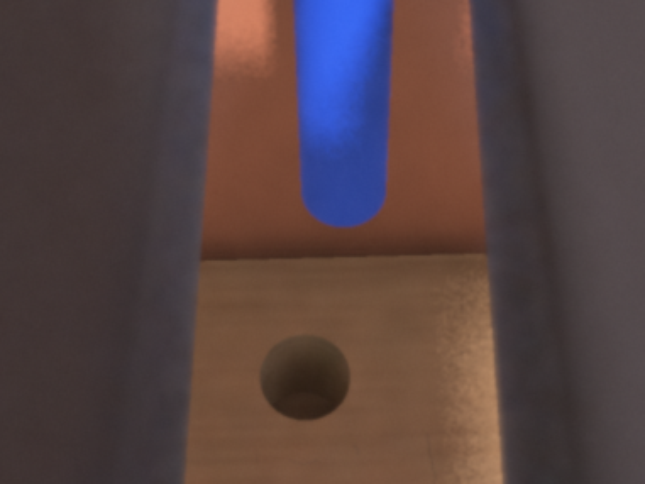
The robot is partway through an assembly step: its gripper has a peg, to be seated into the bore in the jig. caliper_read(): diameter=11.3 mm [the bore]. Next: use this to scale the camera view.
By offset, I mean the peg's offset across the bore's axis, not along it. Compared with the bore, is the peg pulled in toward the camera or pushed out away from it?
Pulled in
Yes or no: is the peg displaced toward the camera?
Yes
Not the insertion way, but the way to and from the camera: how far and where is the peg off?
2 mm too close to the camera
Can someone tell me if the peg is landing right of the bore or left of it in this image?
It's landing right of it.
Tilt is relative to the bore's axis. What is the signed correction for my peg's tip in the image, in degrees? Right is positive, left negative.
-2°
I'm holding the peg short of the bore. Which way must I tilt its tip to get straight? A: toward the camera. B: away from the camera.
A
